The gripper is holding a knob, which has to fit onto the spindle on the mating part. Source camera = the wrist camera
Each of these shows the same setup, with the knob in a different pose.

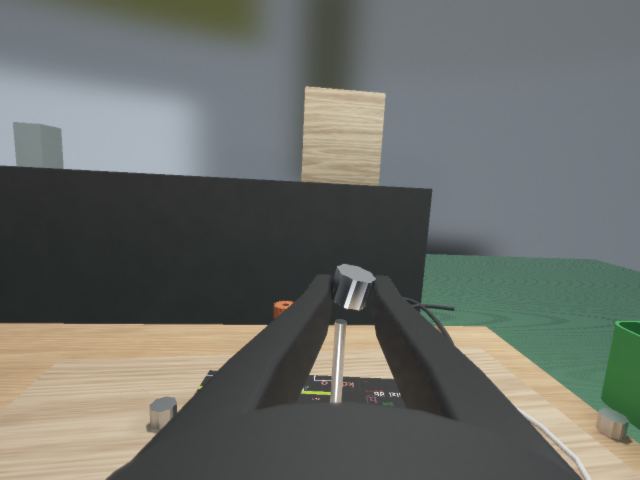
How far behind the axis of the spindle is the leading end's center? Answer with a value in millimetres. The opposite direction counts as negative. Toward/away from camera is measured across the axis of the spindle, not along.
1.3
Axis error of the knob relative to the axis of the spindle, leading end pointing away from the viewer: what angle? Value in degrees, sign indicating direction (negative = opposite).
6.2
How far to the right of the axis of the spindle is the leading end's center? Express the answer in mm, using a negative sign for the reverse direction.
2.5
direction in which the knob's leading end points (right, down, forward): [-0.28, 0.92, 0.27]

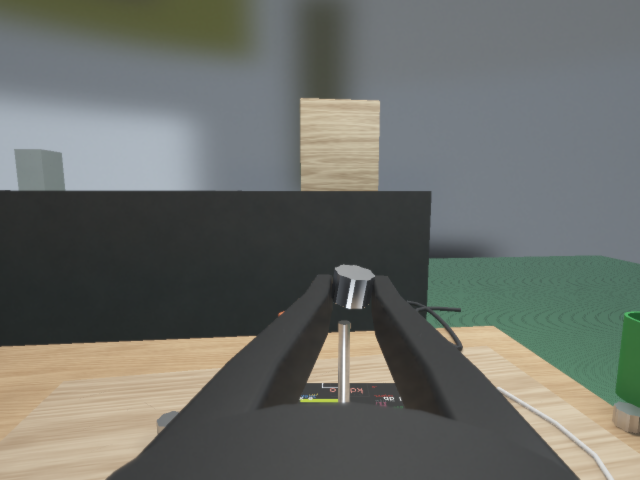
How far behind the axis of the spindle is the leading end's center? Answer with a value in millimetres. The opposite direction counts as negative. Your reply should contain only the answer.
2.7
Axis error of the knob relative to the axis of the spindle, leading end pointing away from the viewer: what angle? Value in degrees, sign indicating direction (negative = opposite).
7.5
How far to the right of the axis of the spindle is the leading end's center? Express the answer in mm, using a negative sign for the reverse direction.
2.4
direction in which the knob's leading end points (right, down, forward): [-0.15, 0.95, 0.26]

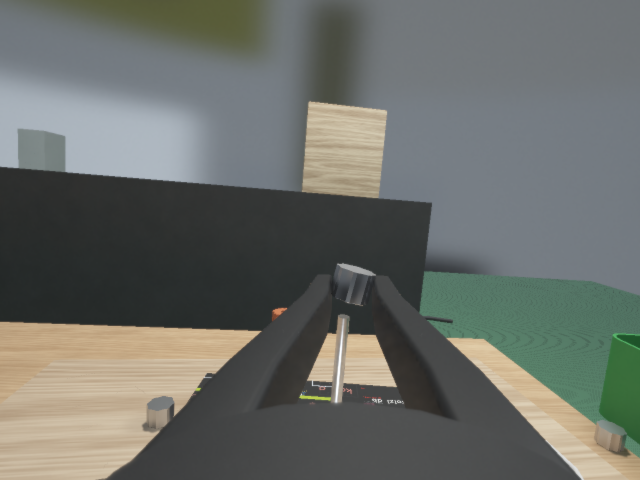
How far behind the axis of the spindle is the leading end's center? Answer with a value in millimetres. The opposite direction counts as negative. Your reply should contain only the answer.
-2.4
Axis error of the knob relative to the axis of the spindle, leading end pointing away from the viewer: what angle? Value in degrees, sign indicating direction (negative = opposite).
-2.8
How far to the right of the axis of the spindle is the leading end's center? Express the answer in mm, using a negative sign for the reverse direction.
1.3
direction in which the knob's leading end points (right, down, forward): [-0.26, 0.96, 0.08]

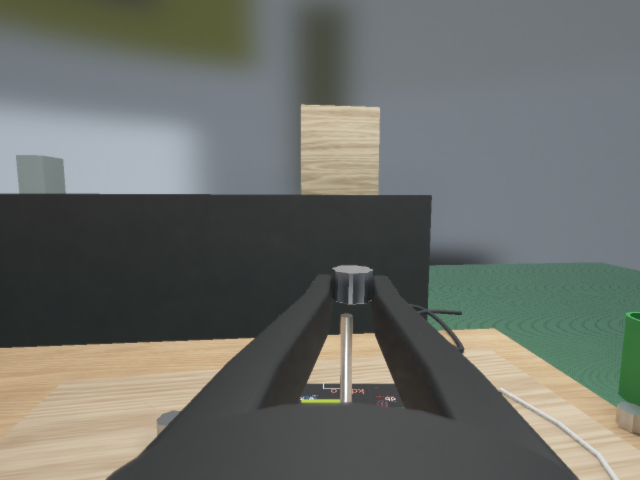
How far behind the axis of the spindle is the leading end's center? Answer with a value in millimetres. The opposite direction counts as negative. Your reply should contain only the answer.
2.0
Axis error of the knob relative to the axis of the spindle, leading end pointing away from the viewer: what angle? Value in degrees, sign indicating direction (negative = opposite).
0.1
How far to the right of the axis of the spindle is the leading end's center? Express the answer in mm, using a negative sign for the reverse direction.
2.2
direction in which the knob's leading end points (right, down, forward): [-0.02, 0.99, 0.11]

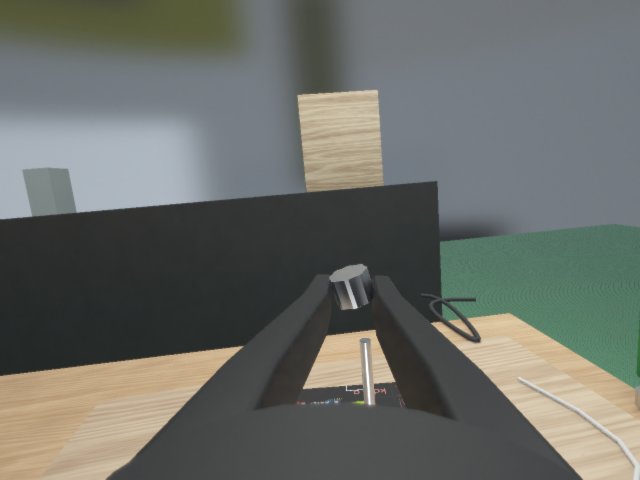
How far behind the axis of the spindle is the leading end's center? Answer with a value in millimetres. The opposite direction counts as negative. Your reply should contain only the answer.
-2.4
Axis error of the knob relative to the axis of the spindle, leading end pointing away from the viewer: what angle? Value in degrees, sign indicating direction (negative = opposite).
4.8
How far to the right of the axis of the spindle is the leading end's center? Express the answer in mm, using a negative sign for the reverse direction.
-2.5
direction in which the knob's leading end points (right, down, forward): [0.32, 0.92, 0.21]
